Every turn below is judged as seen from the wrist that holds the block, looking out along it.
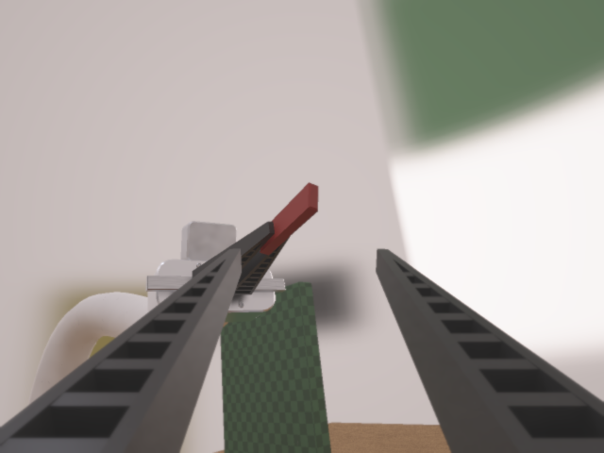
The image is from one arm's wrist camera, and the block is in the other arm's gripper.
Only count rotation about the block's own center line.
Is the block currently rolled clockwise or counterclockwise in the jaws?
counterclockwise
